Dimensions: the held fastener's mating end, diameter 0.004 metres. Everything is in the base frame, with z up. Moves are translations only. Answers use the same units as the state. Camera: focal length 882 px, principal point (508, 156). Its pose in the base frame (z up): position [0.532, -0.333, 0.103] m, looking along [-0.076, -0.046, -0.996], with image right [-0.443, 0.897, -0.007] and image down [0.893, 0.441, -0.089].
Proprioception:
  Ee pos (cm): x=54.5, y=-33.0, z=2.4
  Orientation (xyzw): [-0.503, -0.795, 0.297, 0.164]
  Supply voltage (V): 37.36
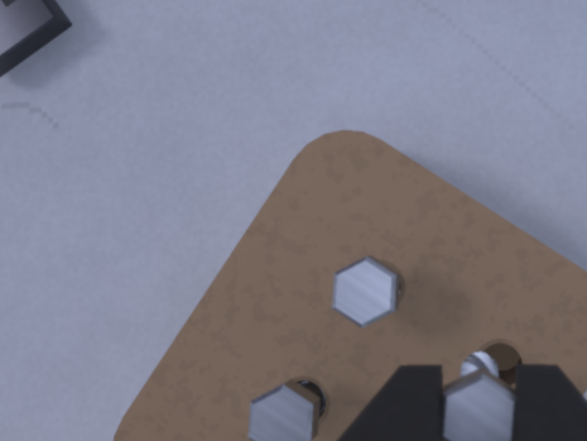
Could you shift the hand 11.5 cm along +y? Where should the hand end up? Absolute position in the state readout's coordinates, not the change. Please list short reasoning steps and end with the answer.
Now at x=54.5, y=-33.0, z=2.4
Move by x=0.0, y=11.5, z=0.0
x: 54.5 + 0.0 = 54.5
y: -33.0 + 11.5 = -21.5
z: 2.4 + 0.0 = 2.4
So: x=54.5, y=-21.5, z=2.4
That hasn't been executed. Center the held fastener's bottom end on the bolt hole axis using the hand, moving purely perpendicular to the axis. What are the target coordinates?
x=54.4, y=-32.8, z=2.4
